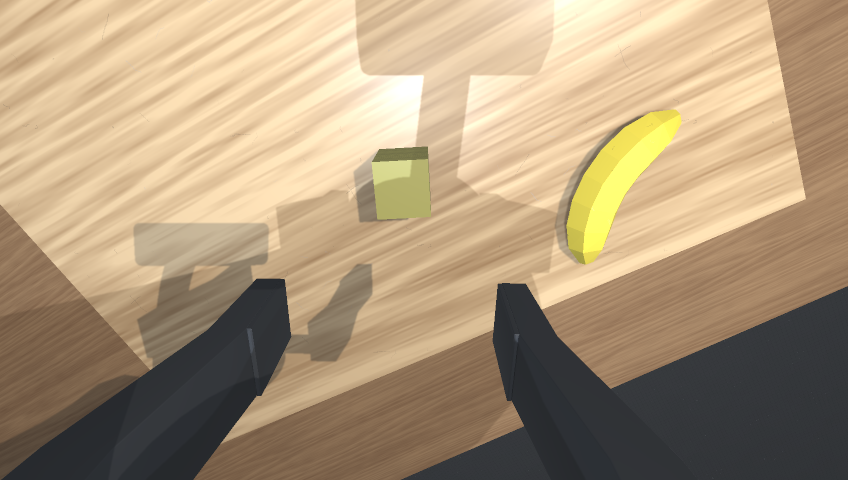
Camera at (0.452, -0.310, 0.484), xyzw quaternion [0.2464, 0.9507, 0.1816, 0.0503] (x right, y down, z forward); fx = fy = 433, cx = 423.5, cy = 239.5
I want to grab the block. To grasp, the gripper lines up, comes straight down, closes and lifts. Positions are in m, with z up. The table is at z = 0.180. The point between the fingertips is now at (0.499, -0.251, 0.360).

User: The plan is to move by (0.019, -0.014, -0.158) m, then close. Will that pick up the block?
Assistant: No
